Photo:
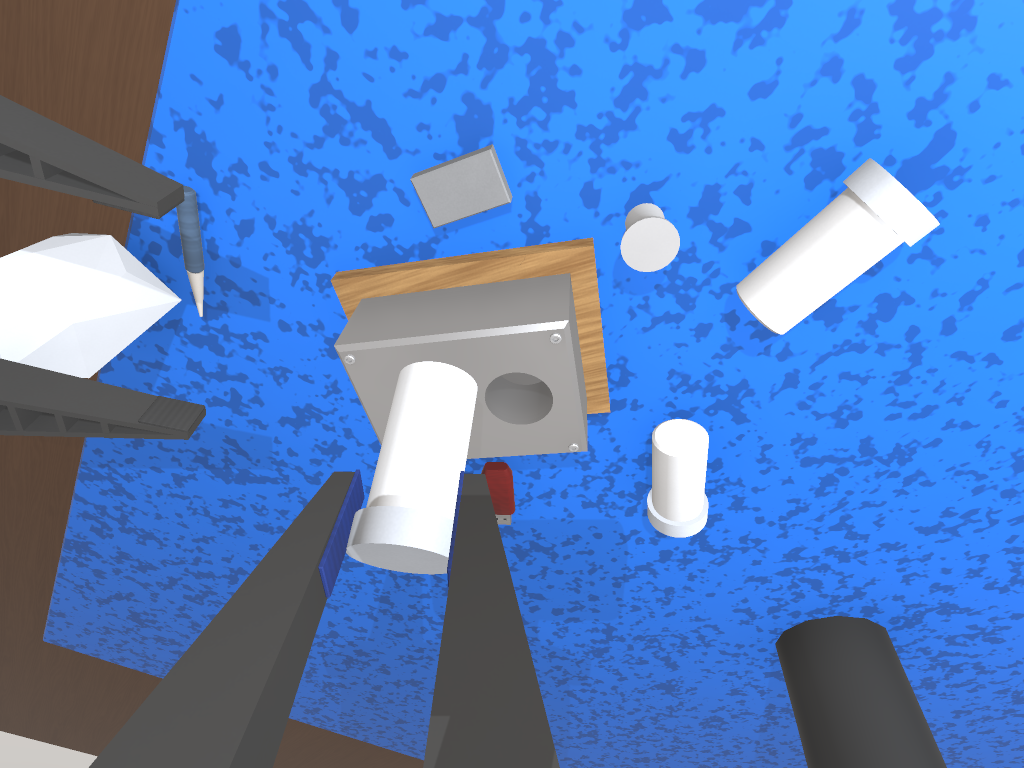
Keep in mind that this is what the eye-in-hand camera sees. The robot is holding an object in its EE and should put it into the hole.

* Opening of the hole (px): (518, 399)
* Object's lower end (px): (438, 381)
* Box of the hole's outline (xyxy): [484, 372, 553, 424]
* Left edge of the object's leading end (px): (403, 375)
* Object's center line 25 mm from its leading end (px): (425, 448)
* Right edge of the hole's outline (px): (552, 406)
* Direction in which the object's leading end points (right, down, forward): [0.10, -0.85, 0.52]
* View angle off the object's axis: 59 degrees
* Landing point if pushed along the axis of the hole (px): (452, 339)
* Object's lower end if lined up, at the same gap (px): (513, 443)
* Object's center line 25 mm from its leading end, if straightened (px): (422, 432)
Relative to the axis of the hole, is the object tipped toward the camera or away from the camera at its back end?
Away
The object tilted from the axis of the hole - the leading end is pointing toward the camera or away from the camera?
Toward
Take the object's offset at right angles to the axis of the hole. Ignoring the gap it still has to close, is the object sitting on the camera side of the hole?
Yes
